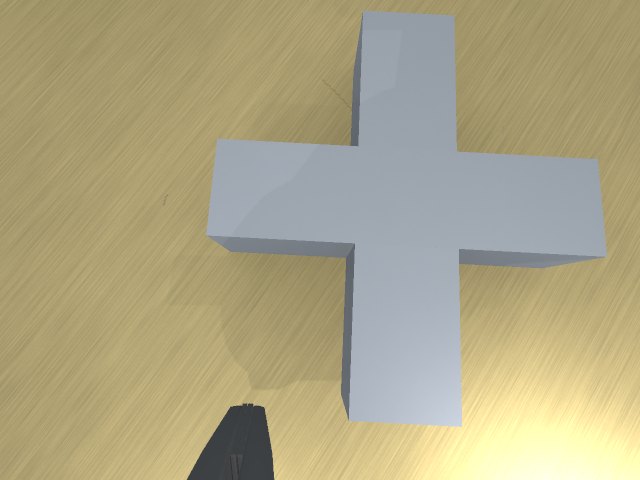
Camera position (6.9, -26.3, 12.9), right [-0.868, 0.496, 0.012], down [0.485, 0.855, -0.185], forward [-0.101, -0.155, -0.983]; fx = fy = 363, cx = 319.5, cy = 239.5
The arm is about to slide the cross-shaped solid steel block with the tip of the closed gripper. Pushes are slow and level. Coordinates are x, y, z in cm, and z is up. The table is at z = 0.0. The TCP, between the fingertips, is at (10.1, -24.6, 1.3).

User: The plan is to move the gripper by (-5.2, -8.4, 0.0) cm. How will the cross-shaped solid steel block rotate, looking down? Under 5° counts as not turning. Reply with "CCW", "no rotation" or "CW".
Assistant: CW
